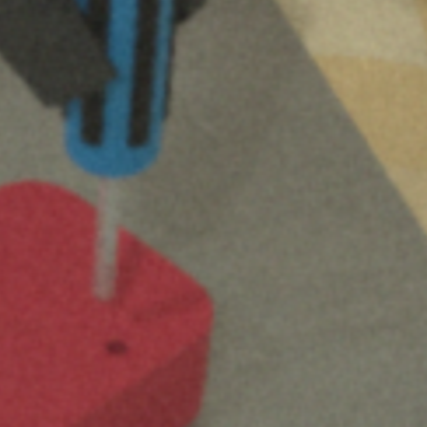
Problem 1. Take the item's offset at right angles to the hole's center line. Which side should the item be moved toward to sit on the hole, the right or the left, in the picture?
right
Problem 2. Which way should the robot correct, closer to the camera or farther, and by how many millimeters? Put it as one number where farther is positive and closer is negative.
-3.0 mm
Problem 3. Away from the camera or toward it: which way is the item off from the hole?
away
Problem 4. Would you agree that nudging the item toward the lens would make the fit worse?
No
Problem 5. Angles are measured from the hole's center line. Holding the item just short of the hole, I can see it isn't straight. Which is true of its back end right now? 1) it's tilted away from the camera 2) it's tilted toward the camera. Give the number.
2
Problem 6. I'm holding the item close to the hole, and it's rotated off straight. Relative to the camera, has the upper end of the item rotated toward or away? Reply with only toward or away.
toward
